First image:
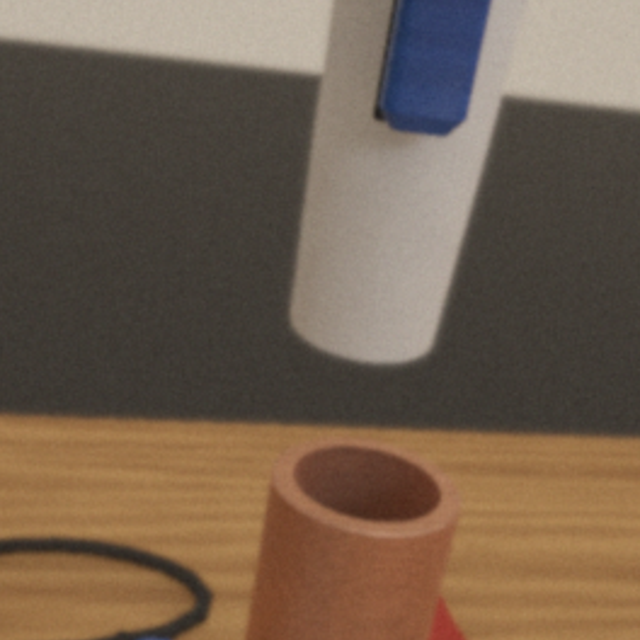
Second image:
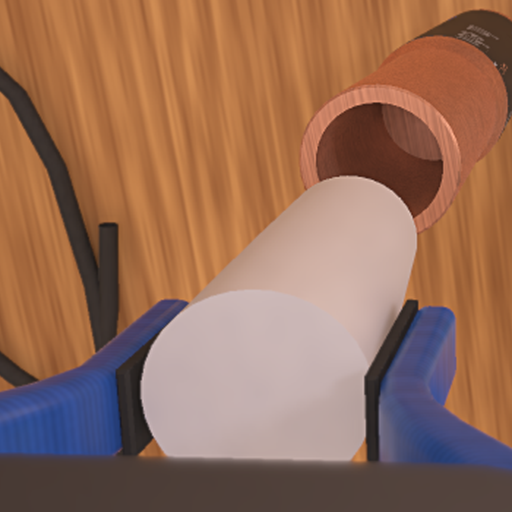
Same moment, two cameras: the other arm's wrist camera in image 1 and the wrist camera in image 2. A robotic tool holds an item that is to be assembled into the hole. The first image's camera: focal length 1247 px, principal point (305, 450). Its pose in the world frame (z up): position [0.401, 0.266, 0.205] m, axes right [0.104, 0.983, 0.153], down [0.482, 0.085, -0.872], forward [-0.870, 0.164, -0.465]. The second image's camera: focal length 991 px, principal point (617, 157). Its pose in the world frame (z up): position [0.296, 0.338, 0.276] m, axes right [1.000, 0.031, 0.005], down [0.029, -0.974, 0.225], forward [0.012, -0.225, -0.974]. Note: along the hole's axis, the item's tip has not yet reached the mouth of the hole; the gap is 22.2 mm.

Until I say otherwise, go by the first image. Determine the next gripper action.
Swing the item's back end 4 degrees away from the camera, pivoting on its tip. Move the item 4.5 mm right and 2.2 mm away from the camera. Then guide it straight in.

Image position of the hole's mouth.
(367, 482)

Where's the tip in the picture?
(361, 326)

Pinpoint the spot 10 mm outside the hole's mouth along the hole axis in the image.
(381, 415)

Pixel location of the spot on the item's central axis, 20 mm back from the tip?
(393, 170)

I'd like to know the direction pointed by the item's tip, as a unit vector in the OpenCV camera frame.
[-0.16, 0.83, 0.53]

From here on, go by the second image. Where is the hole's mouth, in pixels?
(379, 165)

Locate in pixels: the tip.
(351, 239)

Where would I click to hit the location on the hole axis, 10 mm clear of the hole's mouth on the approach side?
(363, 181)

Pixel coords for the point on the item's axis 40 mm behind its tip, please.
(275, 367)

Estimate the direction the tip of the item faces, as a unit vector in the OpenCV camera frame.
[-0.08, -0.23, 0.97]

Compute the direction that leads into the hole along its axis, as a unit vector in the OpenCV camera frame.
[-0.01, -0.23, 0.97]

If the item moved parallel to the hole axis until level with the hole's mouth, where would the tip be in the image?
(387, 195)

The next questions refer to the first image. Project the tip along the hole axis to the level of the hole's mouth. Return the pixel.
(331, 483)

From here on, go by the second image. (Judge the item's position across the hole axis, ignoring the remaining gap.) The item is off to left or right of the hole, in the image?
Right
